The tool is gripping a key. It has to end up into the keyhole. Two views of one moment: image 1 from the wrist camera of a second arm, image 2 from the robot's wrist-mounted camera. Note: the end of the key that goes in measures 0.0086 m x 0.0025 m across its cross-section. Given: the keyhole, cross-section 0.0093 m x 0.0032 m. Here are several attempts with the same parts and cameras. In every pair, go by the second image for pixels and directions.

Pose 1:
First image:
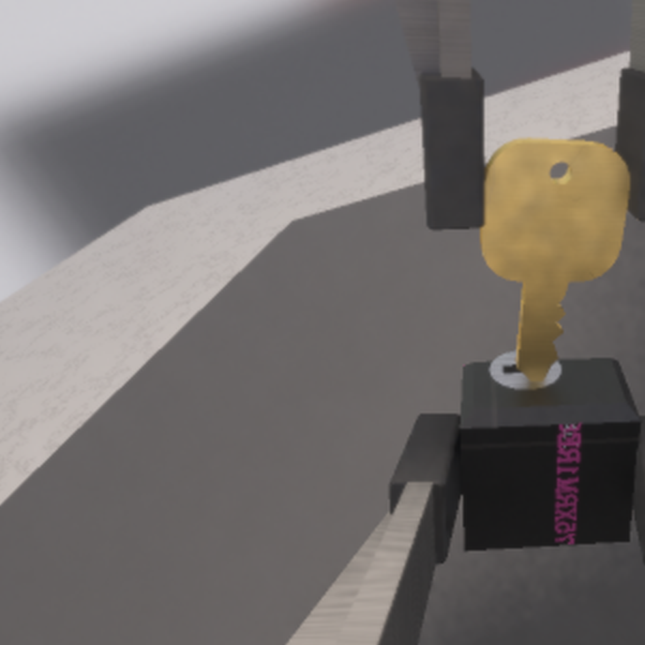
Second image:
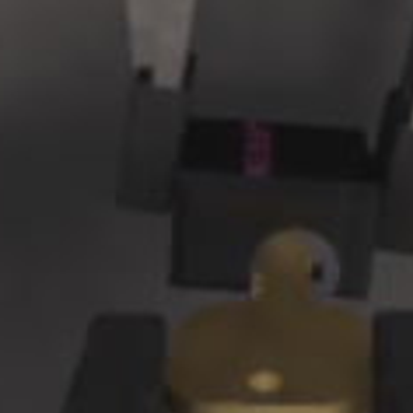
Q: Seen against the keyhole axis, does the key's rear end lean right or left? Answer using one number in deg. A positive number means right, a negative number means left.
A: -4
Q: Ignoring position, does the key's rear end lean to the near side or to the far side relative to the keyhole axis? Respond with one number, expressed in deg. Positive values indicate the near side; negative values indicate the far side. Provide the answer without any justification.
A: 0
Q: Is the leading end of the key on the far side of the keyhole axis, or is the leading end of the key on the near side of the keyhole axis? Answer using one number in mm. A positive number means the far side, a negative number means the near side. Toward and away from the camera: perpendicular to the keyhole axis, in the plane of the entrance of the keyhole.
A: -4
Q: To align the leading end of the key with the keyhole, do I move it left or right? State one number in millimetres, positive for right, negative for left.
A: 1
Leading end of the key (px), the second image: (285, 250)
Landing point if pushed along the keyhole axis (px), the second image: (285, 249)

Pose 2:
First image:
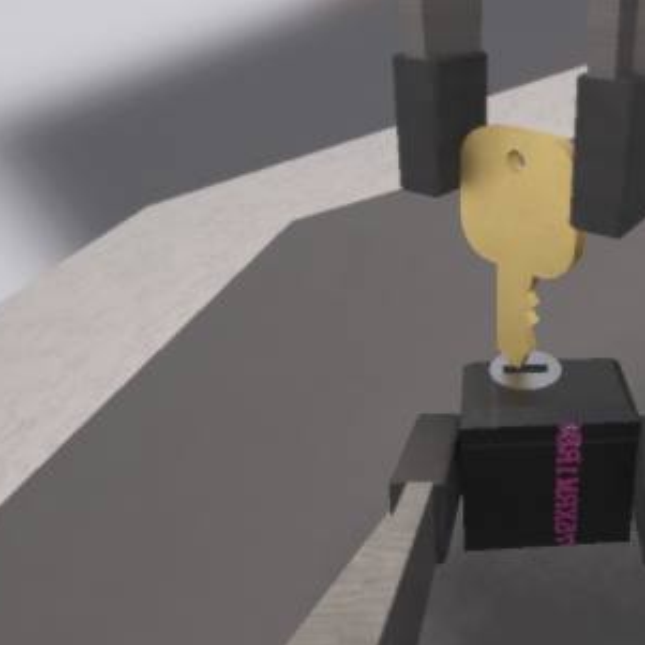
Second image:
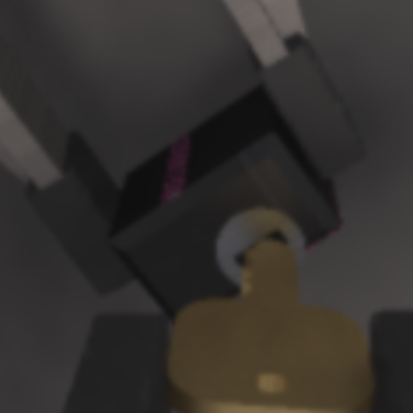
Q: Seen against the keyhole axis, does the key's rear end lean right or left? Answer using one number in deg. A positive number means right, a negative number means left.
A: -1
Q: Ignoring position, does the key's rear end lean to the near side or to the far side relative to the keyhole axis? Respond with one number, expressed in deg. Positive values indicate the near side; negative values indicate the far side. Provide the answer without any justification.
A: 1
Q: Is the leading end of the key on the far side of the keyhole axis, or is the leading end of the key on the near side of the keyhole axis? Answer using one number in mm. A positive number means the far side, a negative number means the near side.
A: -1
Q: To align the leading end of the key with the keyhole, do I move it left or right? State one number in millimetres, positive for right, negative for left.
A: -1
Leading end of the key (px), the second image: (268, 247)
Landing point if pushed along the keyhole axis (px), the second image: (268, 242)

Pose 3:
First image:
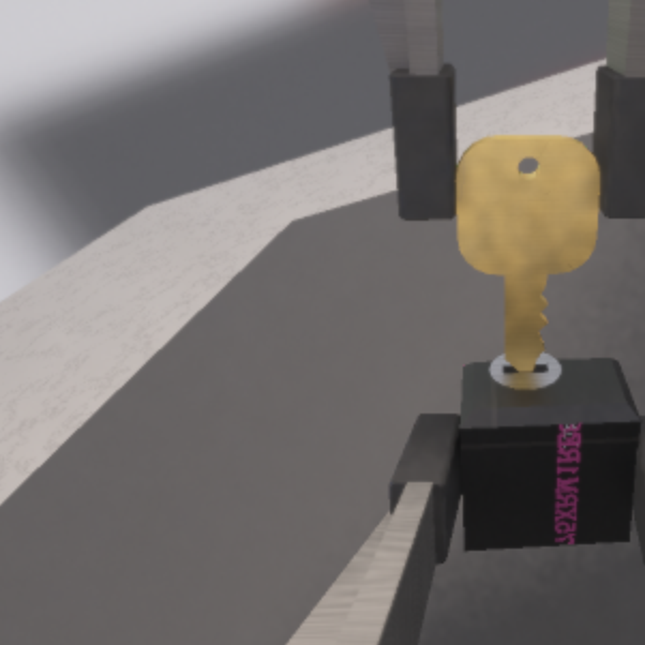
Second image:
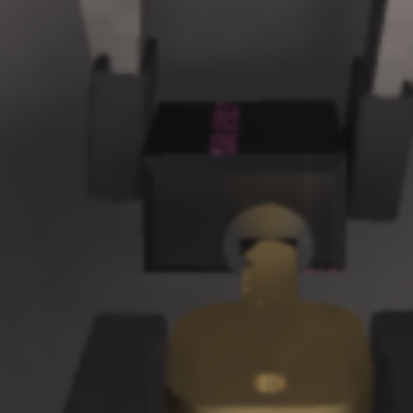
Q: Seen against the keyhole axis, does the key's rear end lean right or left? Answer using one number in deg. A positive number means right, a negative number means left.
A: 0
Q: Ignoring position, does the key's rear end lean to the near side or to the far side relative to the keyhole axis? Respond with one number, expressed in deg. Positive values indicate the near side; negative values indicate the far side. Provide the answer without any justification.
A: 0
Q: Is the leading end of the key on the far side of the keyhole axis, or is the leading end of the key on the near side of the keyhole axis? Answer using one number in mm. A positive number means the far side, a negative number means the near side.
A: 0
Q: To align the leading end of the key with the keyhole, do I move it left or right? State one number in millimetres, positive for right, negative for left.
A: 0
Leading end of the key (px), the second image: (268, 247)
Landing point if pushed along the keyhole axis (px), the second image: (268, 246)

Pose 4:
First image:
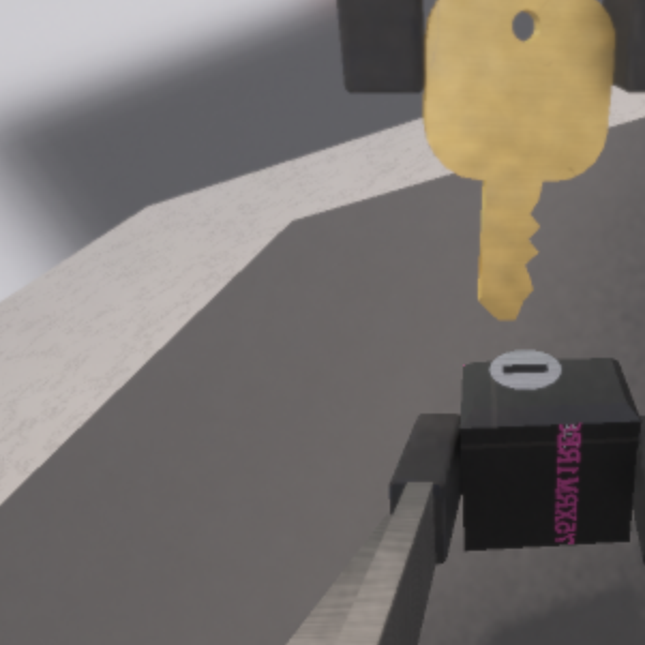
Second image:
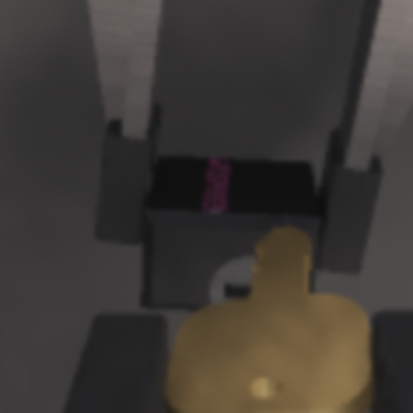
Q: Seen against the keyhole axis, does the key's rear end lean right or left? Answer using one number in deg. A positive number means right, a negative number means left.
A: -4
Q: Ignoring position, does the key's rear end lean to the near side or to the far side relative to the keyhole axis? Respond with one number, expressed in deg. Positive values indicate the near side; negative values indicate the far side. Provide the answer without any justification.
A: -4
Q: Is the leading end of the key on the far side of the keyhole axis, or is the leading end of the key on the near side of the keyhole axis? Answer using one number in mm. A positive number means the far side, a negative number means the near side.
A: -23
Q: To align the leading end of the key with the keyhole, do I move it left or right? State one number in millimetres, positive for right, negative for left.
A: -6
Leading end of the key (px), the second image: (282, 233)
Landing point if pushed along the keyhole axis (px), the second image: (280, 178)
